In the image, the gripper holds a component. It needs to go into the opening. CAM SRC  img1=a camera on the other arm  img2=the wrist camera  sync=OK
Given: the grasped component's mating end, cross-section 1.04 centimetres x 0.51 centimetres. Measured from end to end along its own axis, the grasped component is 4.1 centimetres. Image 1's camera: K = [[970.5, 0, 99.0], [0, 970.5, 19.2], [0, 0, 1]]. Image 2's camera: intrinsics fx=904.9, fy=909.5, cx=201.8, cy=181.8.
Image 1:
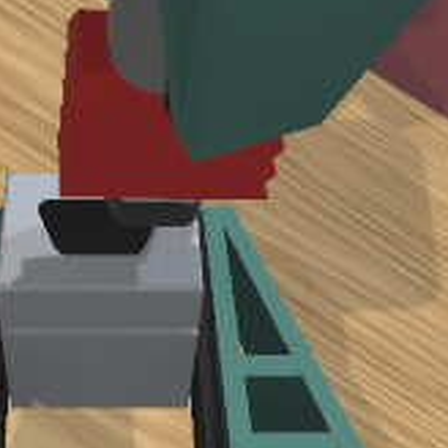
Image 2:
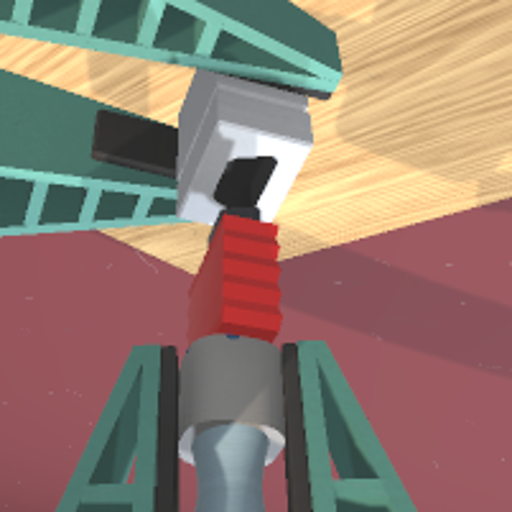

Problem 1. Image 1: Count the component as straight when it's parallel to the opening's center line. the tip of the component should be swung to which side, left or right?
right

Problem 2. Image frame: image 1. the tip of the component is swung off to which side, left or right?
left

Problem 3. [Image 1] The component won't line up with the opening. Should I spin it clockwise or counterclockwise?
Spin it 3° clockwise.

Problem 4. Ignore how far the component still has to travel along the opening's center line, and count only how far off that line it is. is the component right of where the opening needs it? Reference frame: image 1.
yes

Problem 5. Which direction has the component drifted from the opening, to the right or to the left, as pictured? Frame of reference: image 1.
It has drifted to the right.
